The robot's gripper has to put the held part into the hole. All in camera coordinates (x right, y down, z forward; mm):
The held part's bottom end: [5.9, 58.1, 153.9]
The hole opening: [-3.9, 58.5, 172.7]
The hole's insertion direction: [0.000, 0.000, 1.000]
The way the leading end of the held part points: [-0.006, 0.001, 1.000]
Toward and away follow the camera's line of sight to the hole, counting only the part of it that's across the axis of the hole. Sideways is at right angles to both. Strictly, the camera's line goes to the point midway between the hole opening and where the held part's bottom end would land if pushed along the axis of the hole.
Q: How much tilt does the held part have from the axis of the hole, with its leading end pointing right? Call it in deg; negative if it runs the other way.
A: 0

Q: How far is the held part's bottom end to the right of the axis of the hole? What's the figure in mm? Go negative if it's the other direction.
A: 9.7

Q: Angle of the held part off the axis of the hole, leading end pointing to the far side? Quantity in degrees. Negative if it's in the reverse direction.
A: 0

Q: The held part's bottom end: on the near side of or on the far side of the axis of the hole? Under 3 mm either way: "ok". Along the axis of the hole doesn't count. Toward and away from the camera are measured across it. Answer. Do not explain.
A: ok
